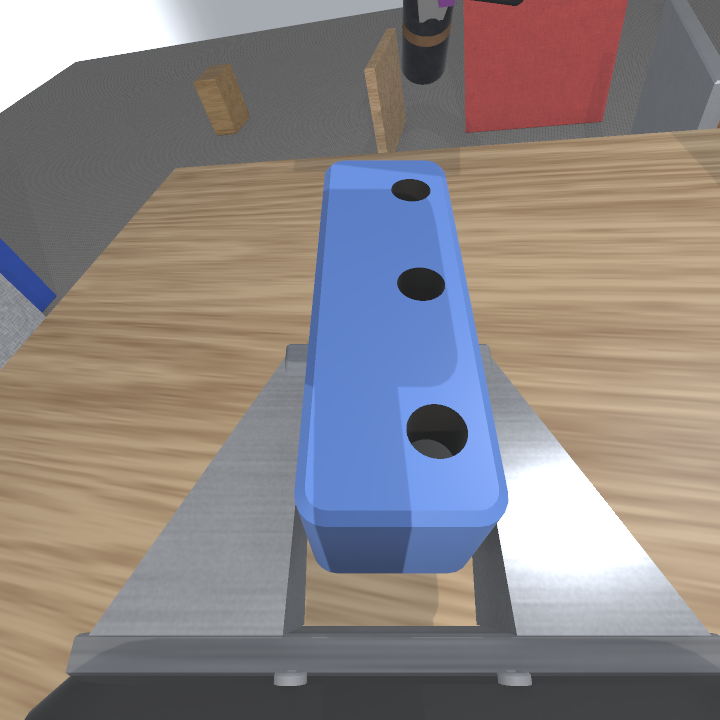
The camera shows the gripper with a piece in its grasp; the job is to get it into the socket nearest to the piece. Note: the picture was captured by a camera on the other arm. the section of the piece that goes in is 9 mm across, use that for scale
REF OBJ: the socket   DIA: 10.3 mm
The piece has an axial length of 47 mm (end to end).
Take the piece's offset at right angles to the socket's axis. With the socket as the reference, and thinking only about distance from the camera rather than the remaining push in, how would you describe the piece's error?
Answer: Closer to the camera than the target
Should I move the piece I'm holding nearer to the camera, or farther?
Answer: I should move it farther.
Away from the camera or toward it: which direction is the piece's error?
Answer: Toward the camera.
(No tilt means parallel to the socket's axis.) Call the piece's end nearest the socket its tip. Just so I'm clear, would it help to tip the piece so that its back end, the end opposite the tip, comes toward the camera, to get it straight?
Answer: No
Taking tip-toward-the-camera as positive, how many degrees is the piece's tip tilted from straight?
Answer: -23 degrees
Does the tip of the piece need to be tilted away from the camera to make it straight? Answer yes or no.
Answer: no
